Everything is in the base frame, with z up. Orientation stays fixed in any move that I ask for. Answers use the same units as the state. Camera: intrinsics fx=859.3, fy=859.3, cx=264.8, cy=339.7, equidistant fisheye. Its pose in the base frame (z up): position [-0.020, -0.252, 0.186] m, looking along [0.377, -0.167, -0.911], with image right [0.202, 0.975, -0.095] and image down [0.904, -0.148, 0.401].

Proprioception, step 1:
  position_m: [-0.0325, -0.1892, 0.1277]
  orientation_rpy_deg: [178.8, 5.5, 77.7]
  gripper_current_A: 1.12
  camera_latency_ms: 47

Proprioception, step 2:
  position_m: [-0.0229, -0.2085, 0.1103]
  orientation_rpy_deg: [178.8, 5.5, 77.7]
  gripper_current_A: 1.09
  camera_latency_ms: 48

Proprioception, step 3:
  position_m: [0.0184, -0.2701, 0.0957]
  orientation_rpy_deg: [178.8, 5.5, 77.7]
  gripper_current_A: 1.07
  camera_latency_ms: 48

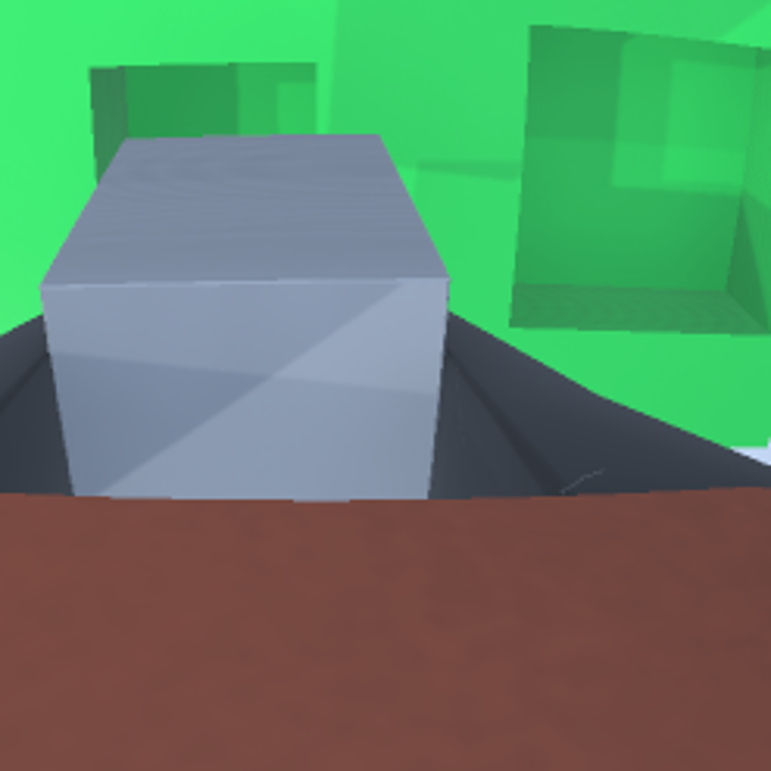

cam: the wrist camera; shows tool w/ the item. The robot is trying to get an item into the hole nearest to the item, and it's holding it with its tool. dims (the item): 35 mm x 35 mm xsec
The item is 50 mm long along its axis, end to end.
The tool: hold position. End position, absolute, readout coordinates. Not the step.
[0.0184, -0.2701, 0.0957]
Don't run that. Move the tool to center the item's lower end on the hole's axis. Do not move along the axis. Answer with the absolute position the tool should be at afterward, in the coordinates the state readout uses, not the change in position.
[0.0111, -0.2808, 0.0957]
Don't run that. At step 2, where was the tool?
[-0.0229, -0.2085, 0.1103]
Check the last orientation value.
[178.8, 5.5, 77.7]
